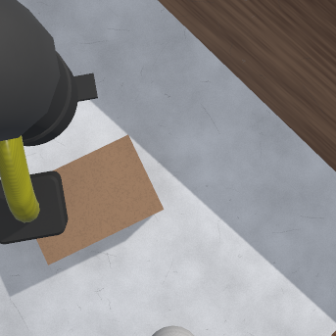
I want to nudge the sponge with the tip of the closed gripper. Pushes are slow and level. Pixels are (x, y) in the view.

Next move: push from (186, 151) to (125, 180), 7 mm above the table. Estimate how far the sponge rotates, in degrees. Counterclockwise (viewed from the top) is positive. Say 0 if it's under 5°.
0
